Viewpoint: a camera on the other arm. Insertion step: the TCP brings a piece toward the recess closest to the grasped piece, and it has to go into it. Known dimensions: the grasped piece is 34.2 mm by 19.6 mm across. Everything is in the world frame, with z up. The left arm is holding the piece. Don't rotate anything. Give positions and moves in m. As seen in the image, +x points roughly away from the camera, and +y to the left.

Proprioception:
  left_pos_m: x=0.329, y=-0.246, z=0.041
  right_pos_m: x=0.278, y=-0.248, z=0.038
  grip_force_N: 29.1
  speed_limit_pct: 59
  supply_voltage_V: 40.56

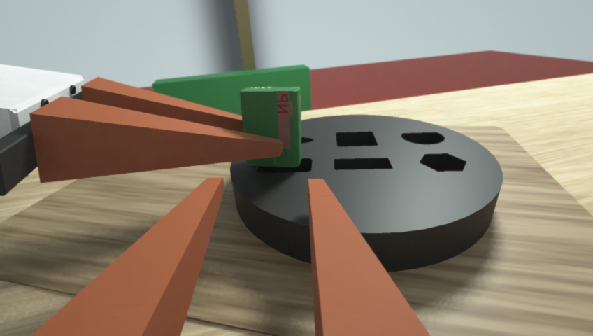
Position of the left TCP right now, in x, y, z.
x=0.329, y=-0.246, z=0.041
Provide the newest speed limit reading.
59%
